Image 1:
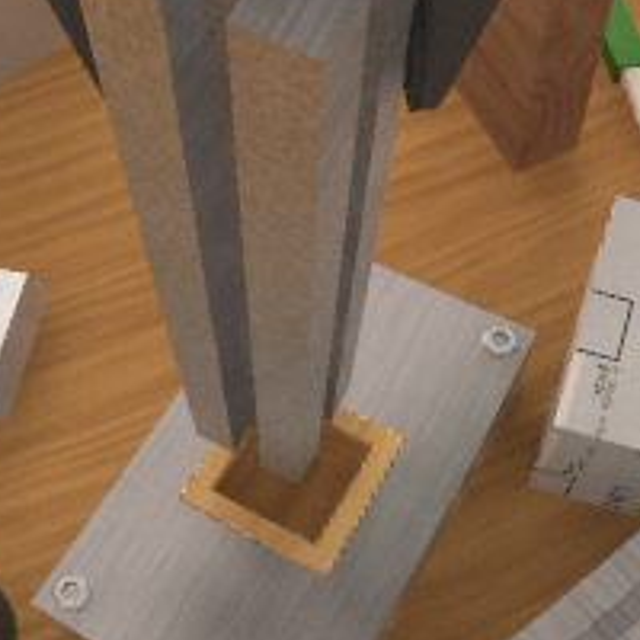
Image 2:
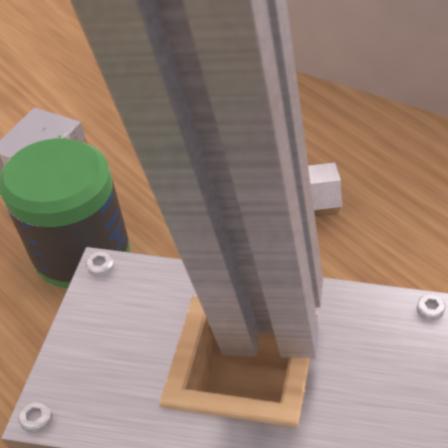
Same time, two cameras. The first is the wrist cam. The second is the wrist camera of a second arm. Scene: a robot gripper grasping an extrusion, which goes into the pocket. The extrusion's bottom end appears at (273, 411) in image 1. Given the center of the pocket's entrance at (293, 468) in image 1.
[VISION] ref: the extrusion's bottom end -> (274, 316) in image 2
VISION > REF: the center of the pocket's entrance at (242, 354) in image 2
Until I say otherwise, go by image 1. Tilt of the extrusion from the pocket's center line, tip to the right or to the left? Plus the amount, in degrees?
left, 1°

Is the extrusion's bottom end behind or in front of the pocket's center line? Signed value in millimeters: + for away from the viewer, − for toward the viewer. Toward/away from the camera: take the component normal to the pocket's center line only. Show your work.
Image 1: tip at (273, 411), pocket at (293, 468)
Image 2: tip at (274, 316), pocket at (242, 354)
Let g be the gap along the axis, d the offset away from image 1's camera, and s the offset to the right in image 1
s ≈ -2.4 mm
In image 1 it looks 10.5 mm out along the axis: 0.36 g + 0.93 d + 0.02 s = 10.5
In image 2 it looks 7.7 mm out along the axis: 0.56 g + 0.27 d - 0.78 s = 7.7
Solving: g = 6.1 mm, d = 9.0 mm
So: 9.0

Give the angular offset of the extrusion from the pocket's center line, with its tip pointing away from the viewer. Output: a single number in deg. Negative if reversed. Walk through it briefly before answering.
Tip at (273, 411)
50 mm back along its center line: (271, 313)
If it were straight, that would be at (257, 264)
The difference has a component of 47.9 px toward the viewer
At about 6.23 px/mm, that's 47.9 / 6.23 = 7.7 mm
Its back end leans asin(7.7 / 50) = 9° that way, so its tip points away from the viewer
So: 9

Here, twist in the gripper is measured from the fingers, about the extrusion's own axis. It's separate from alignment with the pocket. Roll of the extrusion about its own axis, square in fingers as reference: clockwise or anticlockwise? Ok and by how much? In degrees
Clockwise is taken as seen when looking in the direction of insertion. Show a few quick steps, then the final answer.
Across its tip, its midline runs from (223, 387) to (324, 435)
Square in the fingers, that would run from (216, 411) to (330, 409)
So it's rolled about 28° clockwise
So: clockwise, 28°

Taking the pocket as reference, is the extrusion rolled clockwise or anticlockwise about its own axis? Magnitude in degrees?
anticlockwise, 3°

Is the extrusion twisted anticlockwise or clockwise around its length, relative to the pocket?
anticlockwise

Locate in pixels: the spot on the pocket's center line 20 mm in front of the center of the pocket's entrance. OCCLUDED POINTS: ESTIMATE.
(289, 424)

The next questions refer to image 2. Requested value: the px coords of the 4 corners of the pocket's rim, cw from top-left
(206, 311), (295, 323), (280, 401), (184, 387)

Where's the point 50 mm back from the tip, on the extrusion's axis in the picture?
(228, 144)

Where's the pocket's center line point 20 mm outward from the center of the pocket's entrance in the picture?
(236, 297)

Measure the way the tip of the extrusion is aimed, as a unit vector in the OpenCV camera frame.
[0.12, 0.47, 0.87]

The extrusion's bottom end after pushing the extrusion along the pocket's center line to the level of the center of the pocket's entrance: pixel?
(274, 332)

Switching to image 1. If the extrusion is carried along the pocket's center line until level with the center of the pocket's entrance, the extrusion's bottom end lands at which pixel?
(275, 424)

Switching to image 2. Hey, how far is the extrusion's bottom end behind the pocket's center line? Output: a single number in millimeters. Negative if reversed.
5.6
